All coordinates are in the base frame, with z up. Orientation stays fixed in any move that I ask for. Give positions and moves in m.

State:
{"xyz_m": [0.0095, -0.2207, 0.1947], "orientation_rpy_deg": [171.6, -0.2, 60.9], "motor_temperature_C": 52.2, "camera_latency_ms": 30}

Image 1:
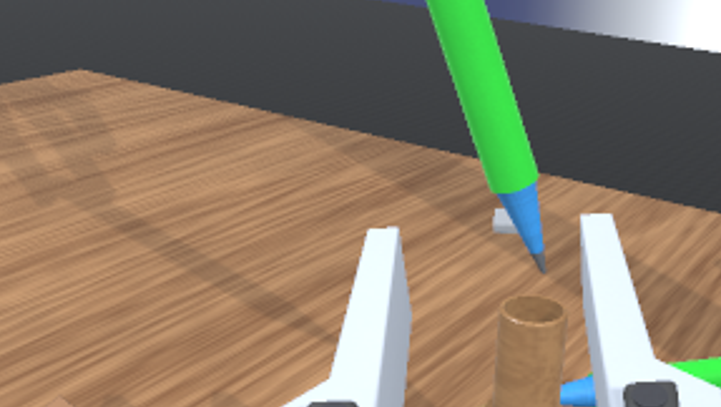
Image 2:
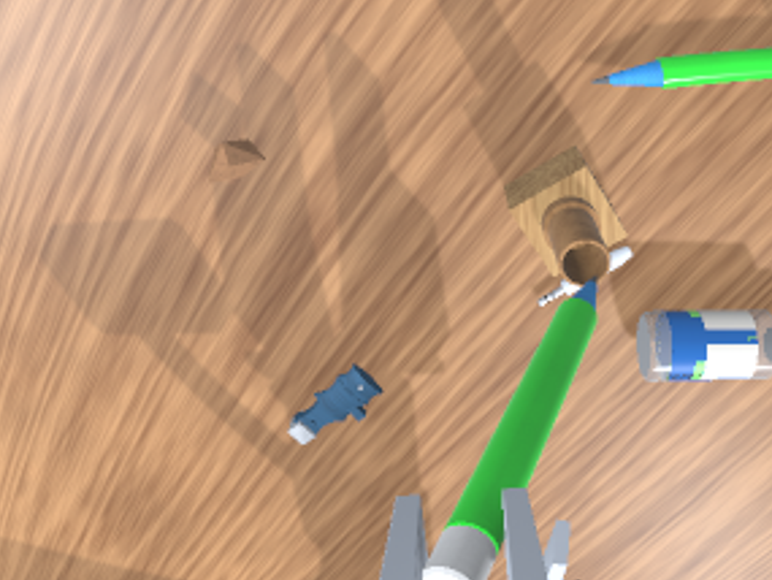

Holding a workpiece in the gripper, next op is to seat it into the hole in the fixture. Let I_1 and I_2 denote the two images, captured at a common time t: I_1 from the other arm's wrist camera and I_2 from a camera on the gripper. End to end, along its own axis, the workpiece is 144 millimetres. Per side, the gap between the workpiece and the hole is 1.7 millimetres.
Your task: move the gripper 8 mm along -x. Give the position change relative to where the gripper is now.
[-0.0080, 0.0000, 0.0000]
